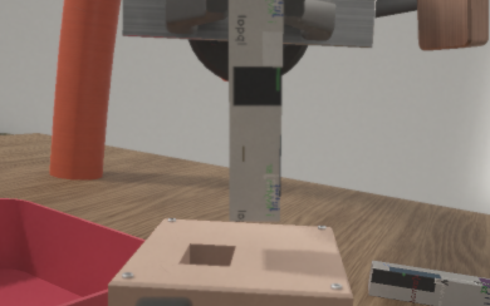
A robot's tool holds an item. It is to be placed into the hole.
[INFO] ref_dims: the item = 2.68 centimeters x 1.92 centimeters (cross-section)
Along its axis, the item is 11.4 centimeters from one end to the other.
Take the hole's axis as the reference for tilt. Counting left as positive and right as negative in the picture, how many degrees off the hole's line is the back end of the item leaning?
2.1°
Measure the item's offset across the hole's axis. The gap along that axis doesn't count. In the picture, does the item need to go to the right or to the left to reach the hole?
It needs to go to the left.
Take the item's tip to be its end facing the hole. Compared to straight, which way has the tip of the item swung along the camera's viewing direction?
Away from the camera
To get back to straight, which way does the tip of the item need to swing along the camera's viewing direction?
Toward the camera
